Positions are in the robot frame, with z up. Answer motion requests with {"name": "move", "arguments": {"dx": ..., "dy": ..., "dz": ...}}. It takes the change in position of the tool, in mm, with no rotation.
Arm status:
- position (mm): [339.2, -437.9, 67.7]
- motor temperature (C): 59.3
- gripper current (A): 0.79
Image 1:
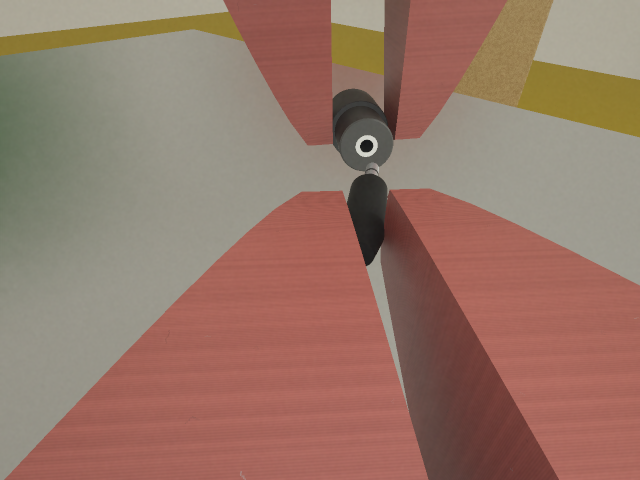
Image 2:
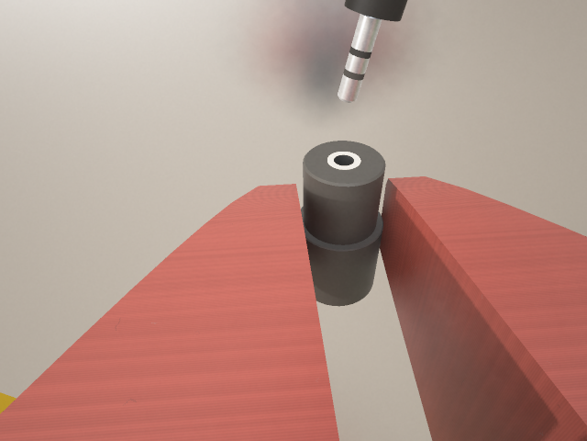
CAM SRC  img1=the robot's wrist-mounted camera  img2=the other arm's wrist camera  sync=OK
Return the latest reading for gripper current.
0.79 A
